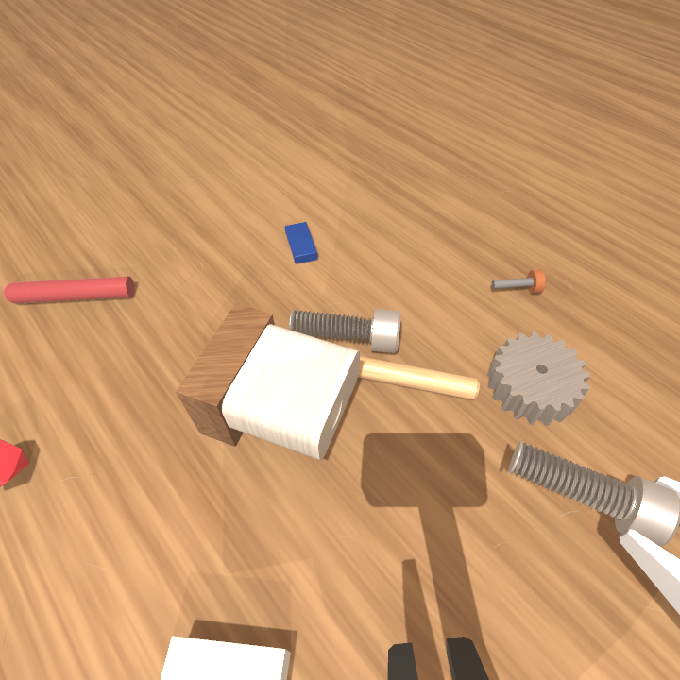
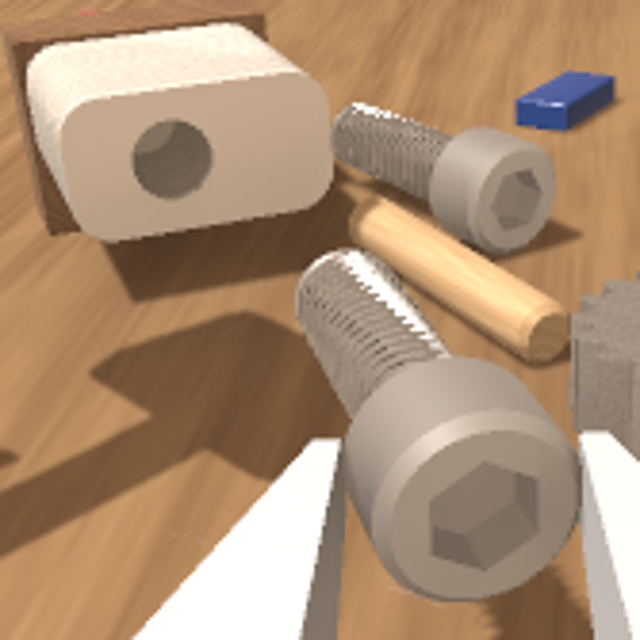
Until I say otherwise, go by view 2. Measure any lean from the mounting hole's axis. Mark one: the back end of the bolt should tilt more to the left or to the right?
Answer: right

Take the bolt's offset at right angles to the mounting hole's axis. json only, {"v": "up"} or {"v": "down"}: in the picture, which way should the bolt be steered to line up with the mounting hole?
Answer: {"v": "down"}

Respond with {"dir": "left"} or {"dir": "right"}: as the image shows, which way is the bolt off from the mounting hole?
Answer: {"dir": "right"}

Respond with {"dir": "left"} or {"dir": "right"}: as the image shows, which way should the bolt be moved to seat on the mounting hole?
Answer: {"dir": "left"}
